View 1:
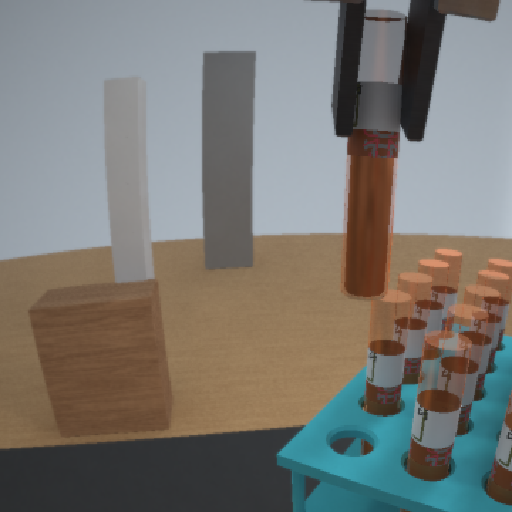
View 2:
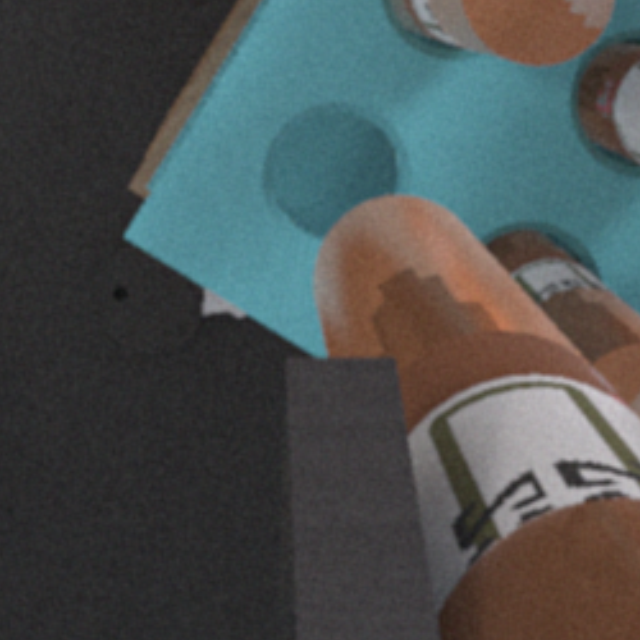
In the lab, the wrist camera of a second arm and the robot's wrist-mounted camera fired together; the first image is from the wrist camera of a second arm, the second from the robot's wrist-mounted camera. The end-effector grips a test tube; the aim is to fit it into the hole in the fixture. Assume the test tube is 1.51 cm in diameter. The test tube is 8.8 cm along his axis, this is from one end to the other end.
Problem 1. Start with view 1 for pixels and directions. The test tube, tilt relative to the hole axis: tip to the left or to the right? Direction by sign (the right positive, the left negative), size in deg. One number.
0
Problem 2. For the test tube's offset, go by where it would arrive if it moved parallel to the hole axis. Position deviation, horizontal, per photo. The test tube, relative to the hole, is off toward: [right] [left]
Right
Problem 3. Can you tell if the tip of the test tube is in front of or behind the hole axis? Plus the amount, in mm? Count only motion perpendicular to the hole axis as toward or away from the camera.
0 mm
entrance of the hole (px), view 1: [352, 440]
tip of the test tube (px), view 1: [364, 293]
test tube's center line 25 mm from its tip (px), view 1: [368, 216]
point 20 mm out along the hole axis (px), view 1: [355, 394]
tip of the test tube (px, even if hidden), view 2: [398, 280]
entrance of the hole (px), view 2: [337, 178]
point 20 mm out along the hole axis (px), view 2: [350, 204]
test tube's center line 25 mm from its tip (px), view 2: [443, 367]
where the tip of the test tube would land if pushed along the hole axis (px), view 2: [344, 178]
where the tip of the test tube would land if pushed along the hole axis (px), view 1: [354, 440]
